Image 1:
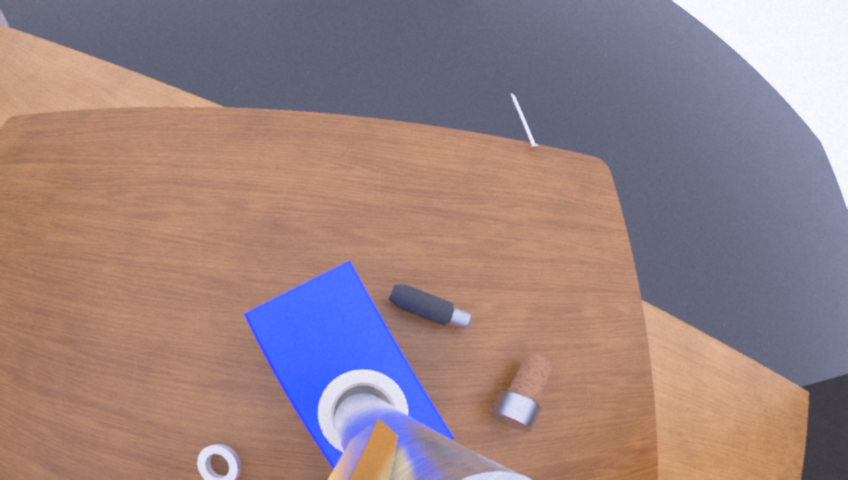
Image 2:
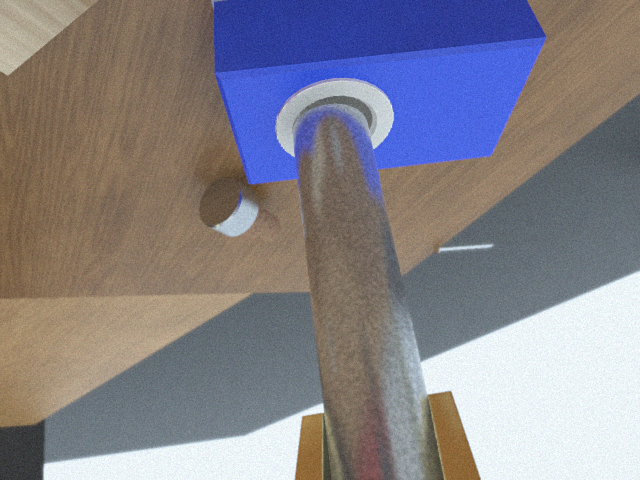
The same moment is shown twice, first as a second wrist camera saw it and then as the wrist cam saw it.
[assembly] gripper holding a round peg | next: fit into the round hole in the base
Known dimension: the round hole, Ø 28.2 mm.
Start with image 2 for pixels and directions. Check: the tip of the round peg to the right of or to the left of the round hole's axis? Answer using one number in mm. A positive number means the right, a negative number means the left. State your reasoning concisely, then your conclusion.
Tip at (330, 131), round hole at (335, 127)
Gap along the axis ≈ 3.5 mm
Pushed straight in, it lands at (328, 124)
Its miss has a component of 5.5 px to the left
Scale that way ≈ 2.76 px/mm
Offset = 5.5 / 2.76 = 2.0 mm
Final answer: -2.0
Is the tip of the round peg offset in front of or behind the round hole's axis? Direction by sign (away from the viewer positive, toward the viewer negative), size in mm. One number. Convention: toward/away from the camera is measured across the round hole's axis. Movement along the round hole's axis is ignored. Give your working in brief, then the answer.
Tip at (330, 131), round hole at (335, 127)
Gap along the axis ≈ 3.5 mm
Pushed straight in, it lands at (328, 124)
Its miss has a component of 4.4 px toward the viewer
Scale that way ≈ 1.89 px/mm
Offset = 4.4 / 1.89 = 2.3 mm
Final answer: -2.3
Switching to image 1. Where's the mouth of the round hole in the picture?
(364, 414)
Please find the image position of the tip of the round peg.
(363, 421)
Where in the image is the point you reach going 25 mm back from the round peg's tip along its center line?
(372, 431)
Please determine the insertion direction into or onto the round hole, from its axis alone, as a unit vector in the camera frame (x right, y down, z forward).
[-0.29, 0.29, 0.91]
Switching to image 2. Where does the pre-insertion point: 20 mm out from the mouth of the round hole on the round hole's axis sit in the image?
(342, 171)
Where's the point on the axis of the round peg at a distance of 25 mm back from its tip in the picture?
(339, 189)
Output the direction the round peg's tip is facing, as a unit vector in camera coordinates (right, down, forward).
[-0.12, -0.87, 0.47]
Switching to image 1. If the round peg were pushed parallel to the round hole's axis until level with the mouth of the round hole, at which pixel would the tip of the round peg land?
(362, 420)
